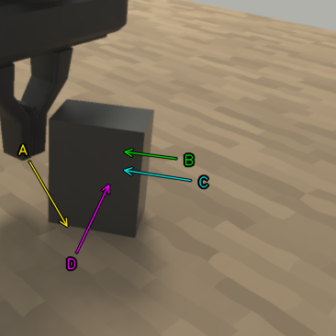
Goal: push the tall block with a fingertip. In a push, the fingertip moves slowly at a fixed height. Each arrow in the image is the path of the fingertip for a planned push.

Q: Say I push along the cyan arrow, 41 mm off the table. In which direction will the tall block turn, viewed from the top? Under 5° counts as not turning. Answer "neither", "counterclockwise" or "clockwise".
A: clockwise

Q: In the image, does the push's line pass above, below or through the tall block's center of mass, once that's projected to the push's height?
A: Below it

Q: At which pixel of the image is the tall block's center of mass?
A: (100, 167)

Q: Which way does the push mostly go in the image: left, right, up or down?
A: left
